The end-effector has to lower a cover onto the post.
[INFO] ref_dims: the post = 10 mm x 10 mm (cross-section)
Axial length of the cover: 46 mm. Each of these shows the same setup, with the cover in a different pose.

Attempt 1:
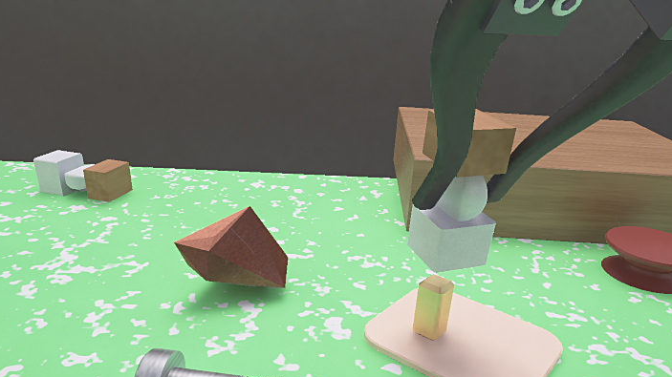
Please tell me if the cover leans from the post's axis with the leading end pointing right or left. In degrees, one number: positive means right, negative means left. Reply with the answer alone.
-1

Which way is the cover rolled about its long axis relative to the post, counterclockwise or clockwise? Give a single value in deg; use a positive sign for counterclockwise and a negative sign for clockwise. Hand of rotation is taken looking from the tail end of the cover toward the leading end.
-31

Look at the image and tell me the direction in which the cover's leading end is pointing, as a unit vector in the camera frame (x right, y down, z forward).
[-0.07, 0.86, 0.50]

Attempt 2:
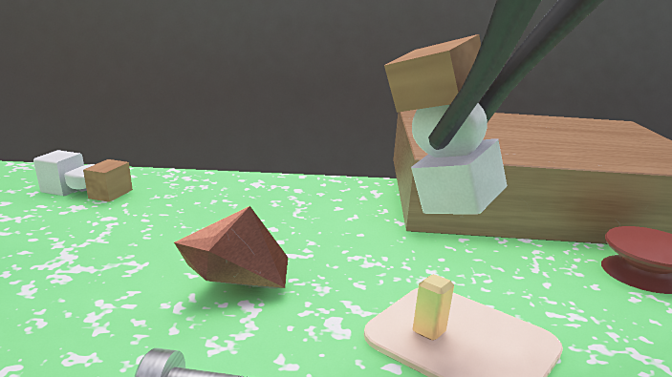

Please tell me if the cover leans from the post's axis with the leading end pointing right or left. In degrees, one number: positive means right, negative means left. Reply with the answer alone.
20

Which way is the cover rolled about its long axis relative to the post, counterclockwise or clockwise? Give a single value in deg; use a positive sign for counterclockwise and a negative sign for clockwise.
-1

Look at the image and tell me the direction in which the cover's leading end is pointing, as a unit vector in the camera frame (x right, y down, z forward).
[0.30, 0.86, 0.41]
